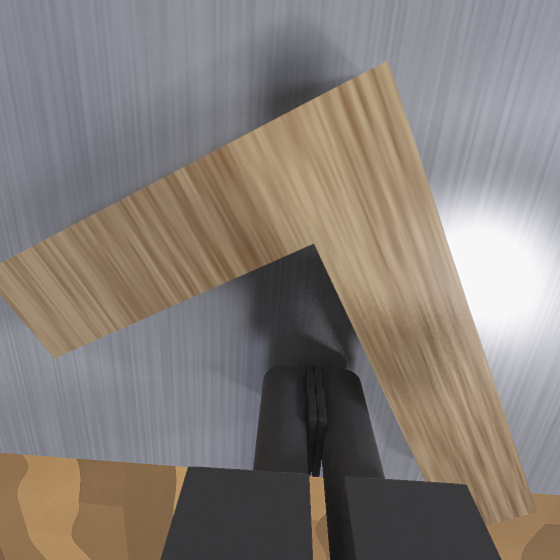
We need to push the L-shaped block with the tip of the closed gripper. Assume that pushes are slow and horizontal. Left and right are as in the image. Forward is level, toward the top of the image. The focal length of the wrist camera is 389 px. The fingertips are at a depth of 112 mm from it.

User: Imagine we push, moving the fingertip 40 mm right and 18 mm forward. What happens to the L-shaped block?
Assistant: It slides, and turns counterclockwise by about 30° (seen from above).

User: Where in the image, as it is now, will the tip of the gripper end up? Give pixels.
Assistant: [460, 339]

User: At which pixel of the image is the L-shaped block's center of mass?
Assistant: [327, 301]

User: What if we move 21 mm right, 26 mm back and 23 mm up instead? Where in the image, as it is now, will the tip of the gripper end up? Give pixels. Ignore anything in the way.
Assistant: [390, 530]

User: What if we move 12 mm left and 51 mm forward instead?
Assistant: [268, 217]

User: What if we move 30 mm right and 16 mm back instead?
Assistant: [409, 435]
